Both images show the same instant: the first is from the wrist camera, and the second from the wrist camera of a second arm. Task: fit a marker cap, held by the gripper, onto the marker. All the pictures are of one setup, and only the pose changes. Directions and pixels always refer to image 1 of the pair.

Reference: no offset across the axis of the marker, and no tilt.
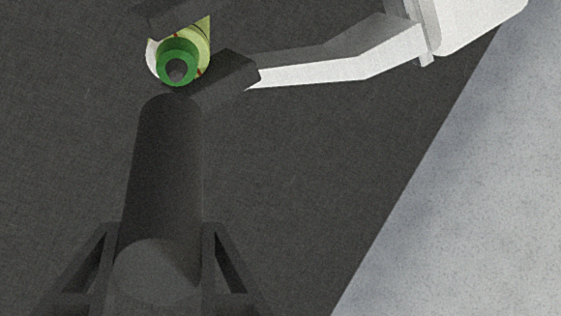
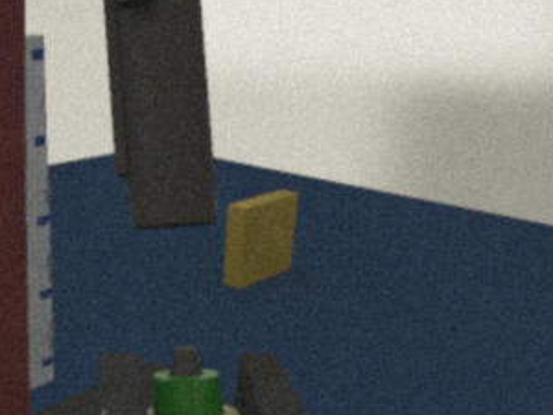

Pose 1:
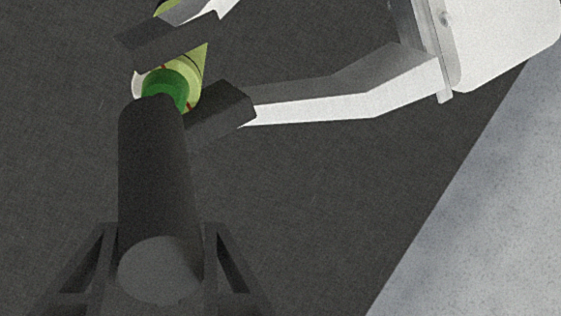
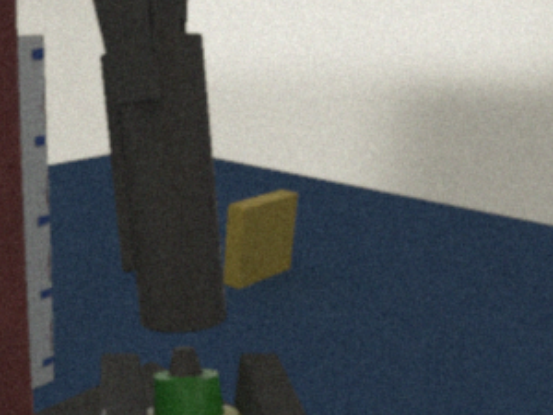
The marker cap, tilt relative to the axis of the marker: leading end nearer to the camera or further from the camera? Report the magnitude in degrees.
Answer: Further, 4°
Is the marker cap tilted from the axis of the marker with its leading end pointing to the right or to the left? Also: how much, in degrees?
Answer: Left, 10°
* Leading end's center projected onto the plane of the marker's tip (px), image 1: [153, 113]
